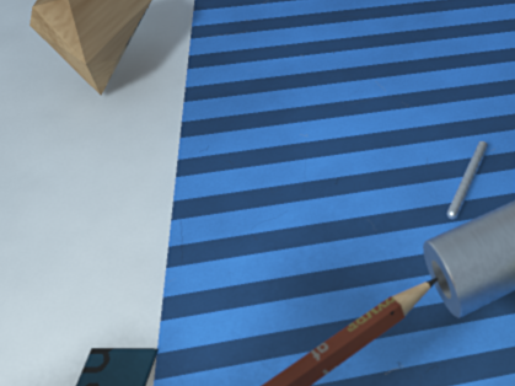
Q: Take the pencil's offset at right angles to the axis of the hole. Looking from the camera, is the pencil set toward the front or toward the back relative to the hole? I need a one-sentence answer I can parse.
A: It is set toward the front.
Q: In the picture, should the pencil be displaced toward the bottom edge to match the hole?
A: Yes
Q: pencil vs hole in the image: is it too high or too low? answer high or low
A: high
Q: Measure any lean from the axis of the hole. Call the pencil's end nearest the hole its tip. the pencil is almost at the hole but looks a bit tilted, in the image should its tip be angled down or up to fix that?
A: its tip should be angled down.
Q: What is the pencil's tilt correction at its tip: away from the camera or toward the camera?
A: The tip needs 17.7° toward the camera.
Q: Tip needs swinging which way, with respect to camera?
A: Toward the camera.
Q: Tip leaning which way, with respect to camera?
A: Away from the camera.
